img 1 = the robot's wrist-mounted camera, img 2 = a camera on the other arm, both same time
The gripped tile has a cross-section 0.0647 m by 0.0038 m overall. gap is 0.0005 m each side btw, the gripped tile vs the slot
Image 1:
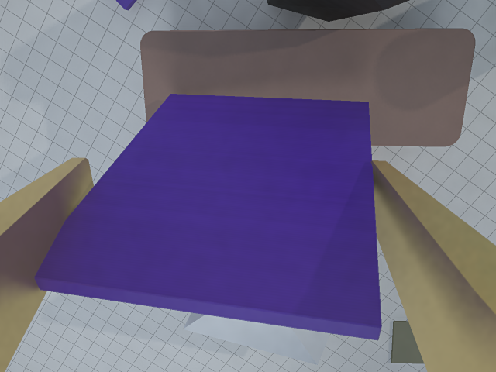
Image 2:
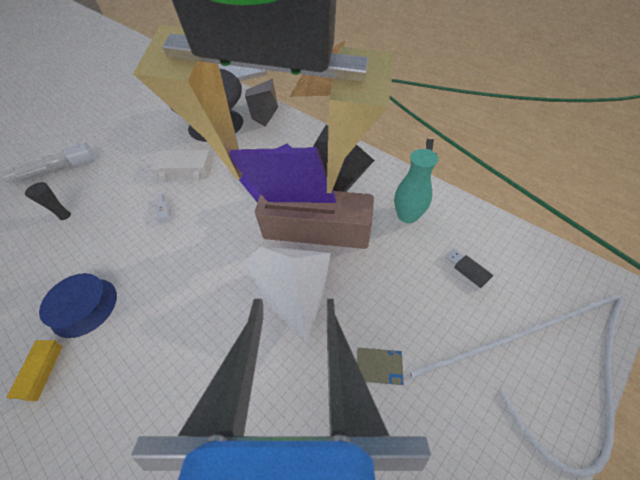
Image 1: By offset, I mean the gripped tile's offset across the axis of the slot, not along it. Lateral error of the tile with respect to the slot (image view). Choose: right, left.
Right
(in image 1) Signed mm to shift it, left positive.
1.6 mm
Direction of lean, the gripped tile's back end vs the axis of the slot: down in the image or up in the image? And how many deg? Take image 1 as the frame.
Down, 19.1 degrees
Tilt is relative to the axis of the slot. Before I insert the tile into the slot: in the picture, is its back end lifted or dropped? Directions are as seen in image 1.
Dropped
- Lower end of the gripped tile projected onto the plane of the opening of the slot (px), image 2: (301, 206)
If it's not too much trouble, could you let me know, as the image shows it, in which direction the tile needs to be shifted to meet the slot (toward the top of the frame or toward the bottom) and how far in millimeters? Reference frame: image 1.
Toward the bottom of the frame, 4.1 mm
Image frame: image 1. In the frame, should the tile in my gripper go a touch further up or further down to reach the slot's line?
down
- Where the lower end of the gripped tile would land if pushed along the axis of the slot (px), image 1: (266, 100)
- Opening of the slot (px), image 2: (299, 209)
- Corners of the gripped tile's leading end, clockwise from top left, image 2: (268, 198), (336, 199), (335, 203), (267, 202)
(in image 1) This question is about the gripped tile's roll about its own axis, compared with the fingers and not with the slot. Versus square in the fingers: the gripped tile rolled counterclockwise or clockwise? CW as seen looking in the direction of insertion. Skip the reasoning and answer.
Counterclockwise
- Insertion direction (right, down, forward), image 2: [0.05, 0.56, 0.82]
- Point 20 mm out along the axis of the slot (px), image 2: (297, 193)
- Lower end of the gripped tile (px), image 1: (265, 102)
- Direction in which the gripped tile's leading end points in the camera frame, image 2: [0.21, 0.27, 0.94]
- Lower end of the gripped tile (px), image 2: (301, 200)
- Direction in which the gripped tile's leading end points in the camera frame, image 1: [0.20, -0.60, 0.77]
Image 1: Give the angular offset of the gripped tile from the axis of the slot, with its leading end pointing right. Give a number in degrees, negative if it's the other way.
+6.7
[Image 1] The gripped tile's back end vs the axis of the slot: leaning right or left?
Left
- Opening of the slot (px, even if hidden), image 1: (261, 112)
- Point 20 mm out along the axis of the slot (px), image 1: (257, 121)
